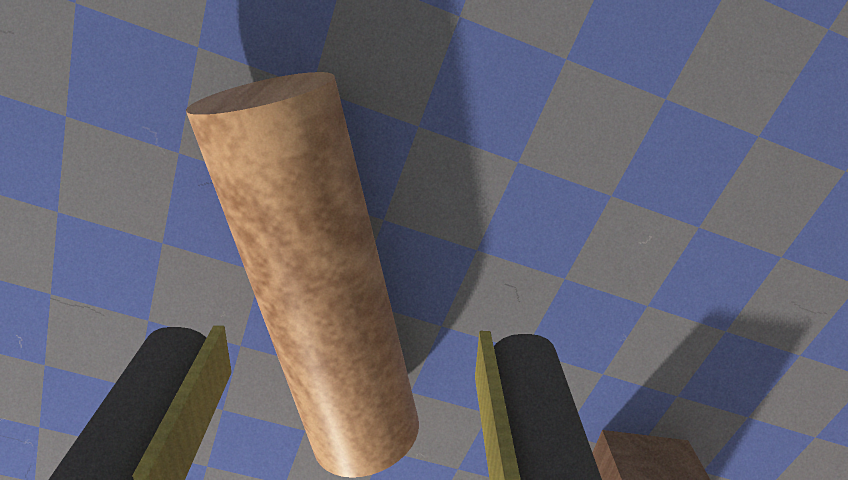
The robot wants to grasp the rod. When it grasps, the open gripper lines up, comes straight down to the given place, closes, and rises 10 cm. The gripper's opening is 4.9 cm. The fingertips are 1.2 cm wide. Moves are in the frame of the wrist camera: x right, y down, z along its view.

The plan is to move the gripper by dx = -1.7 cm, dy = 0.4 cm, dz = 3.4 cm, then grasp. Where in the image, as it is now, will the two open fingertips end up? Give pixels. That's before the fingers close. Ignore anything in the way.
[208, 339] and [398, 342]

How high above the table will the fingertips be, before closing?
4.0 cm

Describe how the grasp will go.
The fingers miss it, and close on air.

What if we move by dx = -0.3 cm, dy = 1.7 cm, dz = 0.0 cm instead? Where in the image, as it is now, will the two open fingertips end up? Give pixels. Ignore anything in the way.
[216, 435] and [464, 438]

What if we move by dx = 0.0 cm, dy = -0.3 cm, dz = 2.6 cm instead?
[266, 317] and [466, 321]

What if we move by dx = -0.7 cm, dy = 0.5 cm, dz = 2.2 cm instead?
[230, 352] and [437, 355]

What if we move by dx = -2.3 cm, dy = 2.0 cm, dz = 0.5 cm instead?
[125, 439] and [363, 442]

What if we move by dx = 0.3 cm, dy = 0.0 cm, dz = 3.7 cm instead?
[290, 321] and [476, 325]

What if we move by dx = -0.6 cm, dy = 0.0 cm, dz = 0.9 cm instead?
[214, 340] and [444, 345]

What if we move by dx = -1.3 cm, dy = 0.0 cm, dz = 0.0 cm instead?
[163, 348] and [412, 353]
